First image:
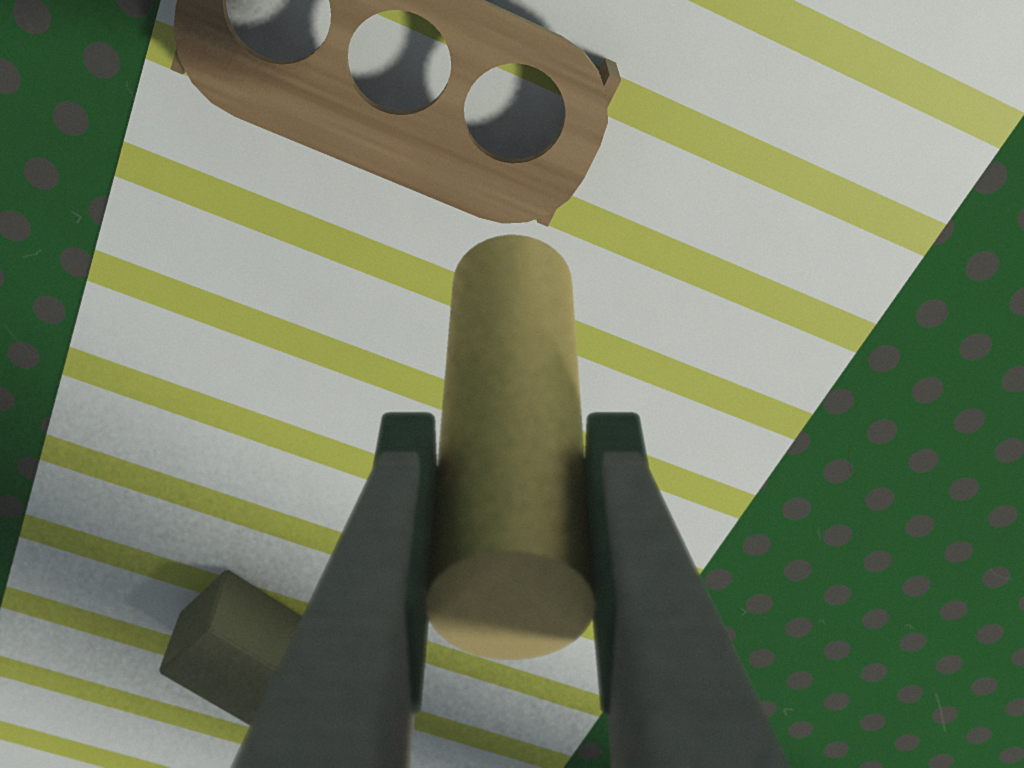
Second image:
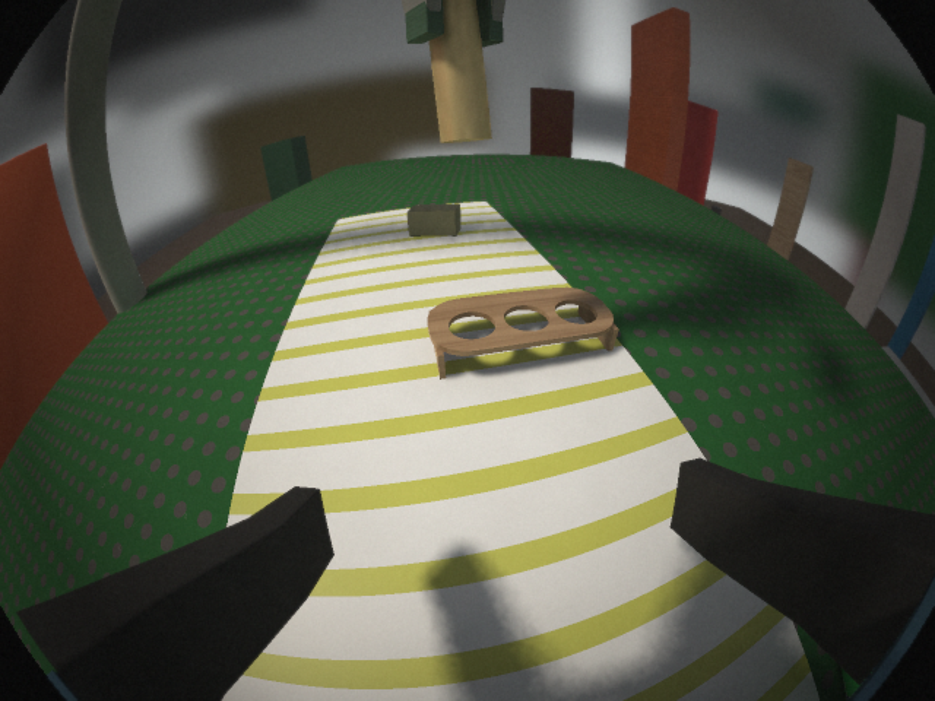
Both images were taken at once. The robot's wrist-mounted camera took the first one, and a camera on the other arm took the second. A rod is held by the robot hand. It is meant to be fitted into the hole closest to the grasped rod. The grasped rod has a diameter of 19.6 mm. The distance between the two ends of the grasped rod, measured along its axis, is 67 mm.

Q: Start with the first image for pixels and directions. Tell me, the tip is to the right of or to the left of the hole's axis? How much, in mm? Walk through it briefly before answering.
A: Tip at (512, 286), hole at (514, 114)
Gap along the axis ≈ 86.6 mm
Pushed straight in, it lands at (512, 118)
Its miss has a component of 2.5 px to the left
Scale that way ≈ 4.32 px/mm
Offset = 2.5 / 4.32 = 0.6 mm
Final answer: 0.6 mm left

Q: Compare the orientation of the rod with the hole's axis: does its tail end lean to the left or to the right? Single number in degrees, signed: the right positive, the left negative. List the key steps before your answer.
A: Tip at (512, 286)
50 mm back along its center line: (510, 505)
If it were straight, that would be at (513, 466)
The difference has a component of 2.4 px to the left
At about 7.91 px/mm, that's 2.4 / 7.91 = 0.3 mm
Its tail end leans asin(0.3 / 50) = 0° that way
Final answer: 0

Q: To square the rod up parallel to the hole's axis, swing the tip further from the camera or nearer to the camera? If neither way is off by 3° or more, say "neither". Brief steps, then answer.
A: If it were straight, the rod would be seen about 27° from end-on
It's seen about 34° from end-on
Its tail end leans 34 - 27 = 7° further from the camera, so its tip points nearer to the camera
Final answer: Further
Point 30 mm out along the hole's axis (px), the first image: (514, 160)
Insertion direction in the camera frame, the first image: [0.00, -0.53, 0.85]
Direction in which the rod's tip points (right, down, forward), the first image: [0.01, -0.63, 0.78]
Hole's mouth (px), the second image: (472, 324)
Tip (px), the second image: (466, 140)
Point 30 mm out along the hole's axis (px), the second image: (470, 269)
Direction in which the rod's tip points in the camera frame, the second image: [0.10, 0.83, 0.55]
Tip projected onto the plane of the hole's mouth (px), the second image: (471, 323)

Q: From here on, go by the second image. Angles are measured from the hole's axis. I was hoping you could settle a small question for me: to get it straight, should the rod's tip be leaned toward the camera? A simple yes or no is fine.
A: No

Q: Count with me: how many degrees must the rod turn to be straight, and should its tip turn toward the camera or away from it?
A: 6 degrees, away from the camera.

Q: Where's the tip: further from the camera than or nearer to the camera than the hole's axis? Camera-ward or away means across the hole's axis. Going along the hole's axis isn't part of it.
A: Further
